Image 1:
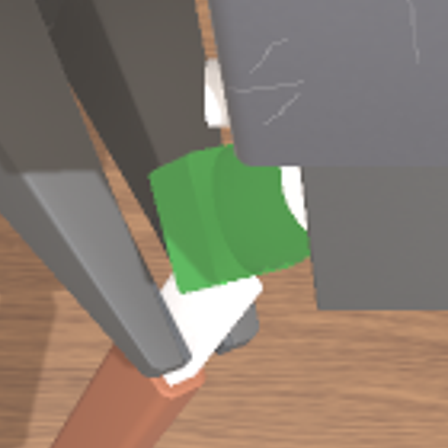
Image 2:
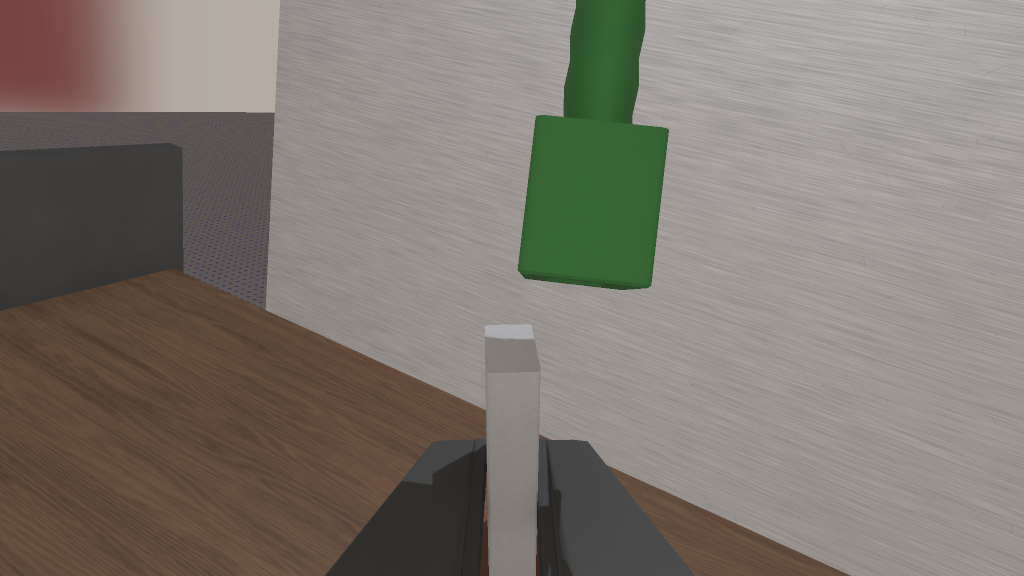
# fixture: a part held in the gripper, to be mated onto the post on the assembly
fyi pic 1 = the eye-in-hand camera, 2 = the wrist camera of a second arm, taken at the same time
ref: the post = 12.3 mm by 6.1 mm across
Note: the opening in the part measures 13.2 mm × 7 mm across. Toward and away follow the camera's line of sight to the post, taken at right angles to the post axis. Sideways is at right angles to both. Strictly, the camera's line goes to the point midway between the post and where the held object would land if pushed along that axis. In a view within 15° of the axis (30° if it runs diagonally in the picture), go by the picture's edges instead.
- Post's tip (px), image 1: [228, 263]
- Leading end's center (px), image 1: [200, 224]
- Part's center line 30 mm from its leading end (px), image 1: [290, 193]
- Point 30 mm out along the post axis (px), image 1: [305, 158]
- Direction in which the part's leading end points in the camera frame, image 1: [-0.52, -0.06, 0.85]
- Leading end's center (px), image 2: [577, 282]
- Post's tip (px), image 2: [510, 346]
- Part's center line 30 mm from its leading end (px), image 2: [609, 9]
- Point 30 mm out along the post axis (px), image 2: [511, 82]
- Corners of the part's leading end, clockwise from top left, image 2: [516, 272], [652, 288], [623, 290], [522, 278]
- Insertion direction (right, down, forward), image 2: [0.00, 0.93, 0.36]
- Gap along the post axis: 10 mm
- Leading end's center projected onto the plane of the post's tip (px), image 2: [574, 361]
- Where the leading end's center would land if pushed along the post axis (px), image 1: [180, 256]
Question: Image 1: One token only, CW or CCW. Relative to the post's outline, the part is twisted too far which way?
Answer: CW
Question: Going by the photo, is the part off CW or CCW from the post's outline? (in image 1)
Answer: It's off 7° CW.
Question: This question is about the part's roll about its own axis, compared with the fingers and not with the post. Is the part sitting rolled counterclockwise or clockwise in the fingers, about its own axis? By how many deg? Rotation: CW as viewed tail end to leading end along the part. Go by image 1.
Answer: Counterclockwise, 31 degrees
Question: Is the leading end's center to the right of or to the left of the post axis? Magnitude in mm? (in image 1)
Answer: Left, 7 mm
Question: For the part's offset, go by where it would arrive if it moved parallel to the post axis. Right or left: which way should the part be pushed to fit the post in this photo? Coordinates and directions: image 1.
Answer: It should be pushed to the right.
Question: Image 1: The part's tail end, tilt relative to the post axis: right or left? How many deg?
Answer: Right, 15 degrees
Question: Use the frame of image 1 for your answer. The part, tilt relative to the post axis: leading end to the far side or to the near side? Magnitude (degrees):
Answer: Far side, 18 degrees
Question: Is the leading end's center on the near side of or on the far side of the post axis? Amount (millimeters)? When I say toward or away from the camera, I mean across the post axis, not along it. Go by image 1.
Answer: Near side, 4 mm
